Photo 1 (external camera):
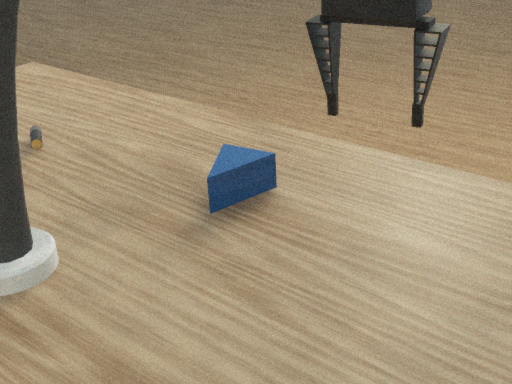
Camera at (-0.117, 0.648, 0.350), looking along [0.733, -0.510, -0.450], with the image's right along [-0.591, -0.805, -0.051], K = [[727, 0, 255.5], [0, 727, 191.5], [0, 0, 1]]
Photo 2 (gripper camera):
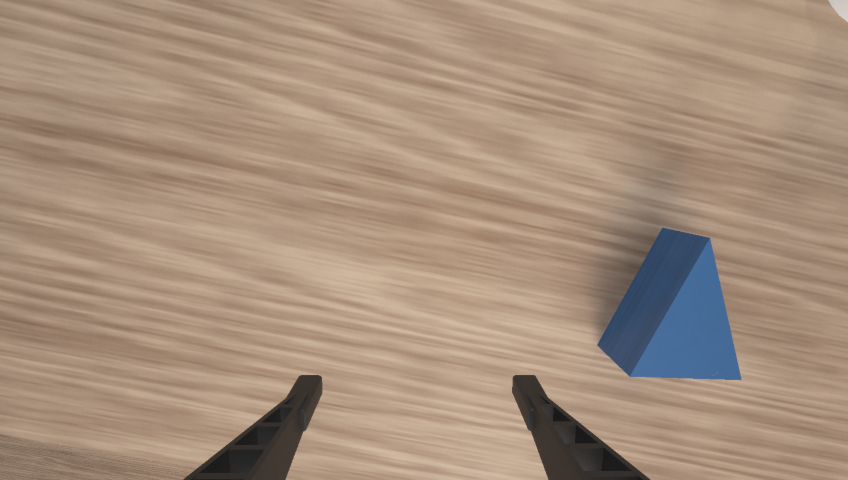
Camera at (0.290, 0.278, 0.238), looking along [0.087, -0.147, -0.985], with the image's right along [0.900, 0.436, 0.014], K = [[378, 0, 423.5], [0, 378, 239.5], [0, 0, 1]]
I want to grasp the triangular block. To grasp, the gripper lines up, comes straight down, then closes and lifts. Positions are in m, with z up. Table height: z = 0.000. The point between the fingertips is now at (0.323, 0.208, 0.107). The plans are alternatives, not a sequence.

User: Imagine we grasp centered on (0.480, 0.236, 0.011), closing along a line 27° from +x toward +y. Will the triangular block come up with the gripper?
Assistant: No.

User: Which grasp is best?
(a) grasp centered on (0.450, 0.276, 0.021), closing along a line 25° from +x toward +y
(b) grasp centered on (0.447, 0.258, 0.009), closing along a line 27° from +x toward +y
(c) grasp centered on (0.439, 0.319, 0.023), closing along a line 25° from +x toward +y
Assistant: (a)

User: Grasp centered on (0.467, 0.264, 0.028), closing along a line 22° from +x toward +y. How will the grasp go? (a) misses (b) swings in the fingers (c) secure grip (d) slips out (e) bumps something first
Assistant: c

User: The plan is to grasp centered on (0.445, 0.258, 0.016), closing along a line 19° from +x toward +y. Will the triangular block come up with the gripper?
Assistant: No

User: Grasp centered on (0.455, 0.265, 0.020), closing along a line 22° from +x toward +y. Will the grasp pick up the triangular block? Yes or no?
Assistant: Yes

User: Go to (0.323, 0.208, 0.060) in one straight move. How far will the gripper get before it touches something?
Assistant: All the way
